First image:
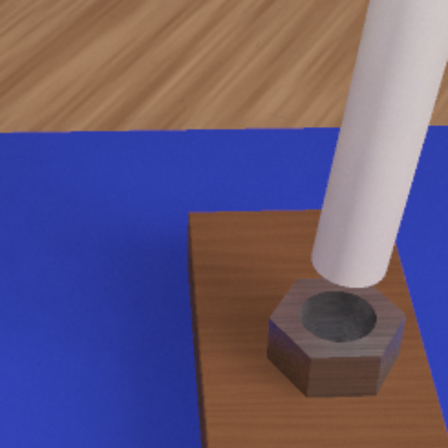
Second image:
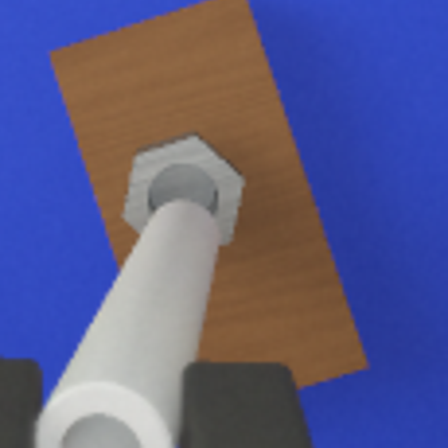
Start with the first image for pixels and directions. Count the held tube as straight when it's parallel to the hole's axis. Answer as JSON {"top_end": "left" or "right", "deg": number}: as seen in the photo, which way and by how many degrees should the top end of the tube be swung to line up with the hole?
{"top_end": "left", "deg": 6}

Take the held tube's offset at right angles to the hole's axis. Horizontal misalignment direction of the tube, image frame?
right

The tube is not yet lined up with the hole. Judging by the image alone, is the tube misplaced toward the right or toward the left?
Toward the right

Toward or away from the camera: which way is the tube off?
Away from the camera

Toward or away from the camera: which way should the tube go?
Toward the camera
